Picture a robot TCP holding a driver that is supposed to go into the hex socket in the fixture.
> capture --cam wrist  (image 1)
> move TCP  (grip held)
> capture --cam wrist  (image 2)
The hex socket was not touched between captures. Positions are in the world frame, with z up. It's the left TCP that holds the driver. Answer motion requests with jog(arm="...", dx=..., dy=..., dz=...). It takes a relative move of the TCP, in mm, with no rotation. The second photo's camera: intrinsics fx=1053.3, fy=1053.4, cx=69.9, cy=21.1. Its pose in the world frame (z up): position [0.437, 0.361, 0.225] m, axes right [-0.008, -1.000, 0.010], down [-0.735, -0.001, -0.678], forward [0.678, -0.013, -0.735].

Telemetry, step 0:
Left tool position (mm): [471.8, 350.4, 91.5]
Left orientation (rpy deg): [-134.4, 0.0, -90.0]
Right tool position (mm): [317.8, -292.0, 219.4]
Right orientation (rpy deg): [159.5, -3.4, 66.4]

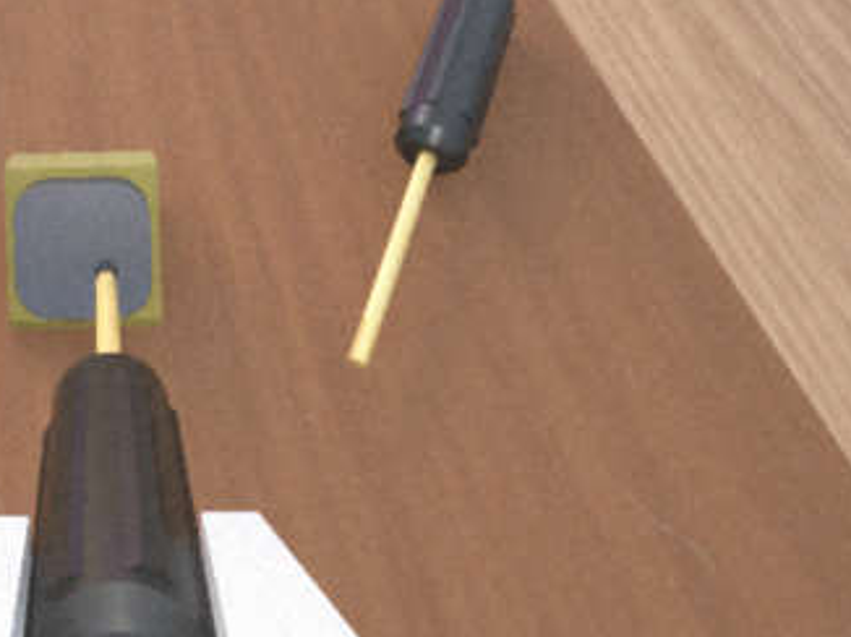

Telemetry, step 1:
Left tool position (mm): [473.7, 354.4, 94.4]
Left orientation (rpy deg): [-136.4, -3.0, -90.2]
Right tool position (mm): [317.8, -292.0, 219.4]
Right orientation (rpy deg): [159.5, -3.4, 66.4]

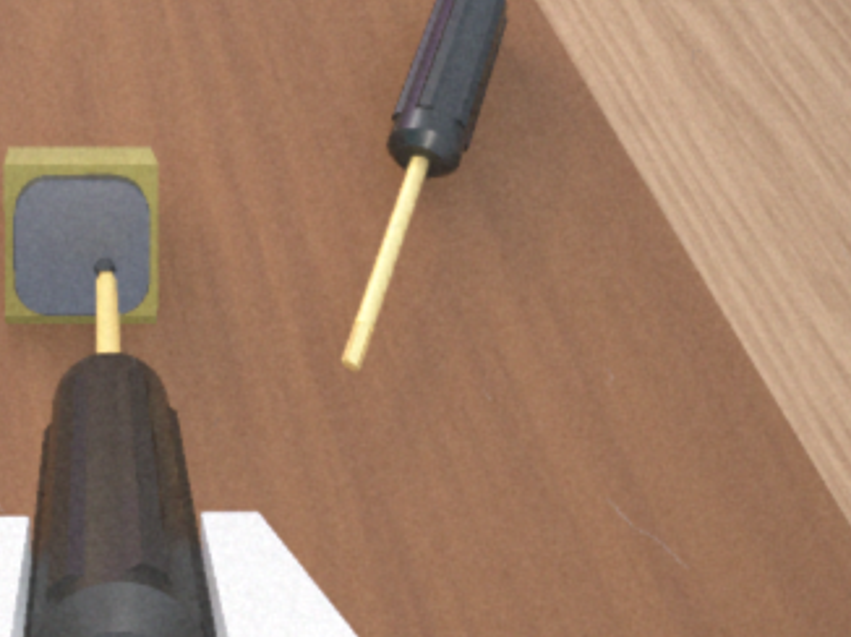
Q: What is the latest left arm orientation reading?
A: [-136.4, -3.0, -90.2]
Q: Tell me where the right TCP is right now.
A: [317.8, -292.0, 219.4]
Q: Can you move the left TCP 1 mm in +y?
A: jog(arm="left", dx=0.0, dy=1.0, dz=0.0)
